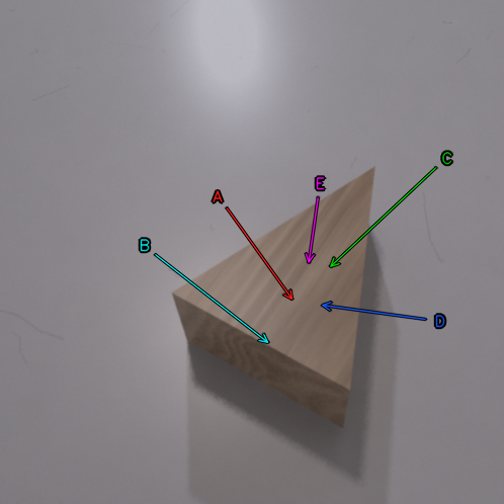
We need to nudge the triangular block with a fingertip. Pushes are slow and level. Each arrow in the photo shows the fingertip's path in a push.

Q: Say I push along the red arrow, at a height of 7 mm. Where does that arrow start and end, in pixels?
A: From (226, 207) to (292, 299)

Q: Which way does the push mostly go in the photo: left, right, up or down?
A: down

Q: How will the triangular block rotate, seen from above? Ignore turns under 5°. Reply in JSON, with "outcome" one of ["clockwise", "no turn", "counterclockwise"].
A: {"outcome": "no turn"}
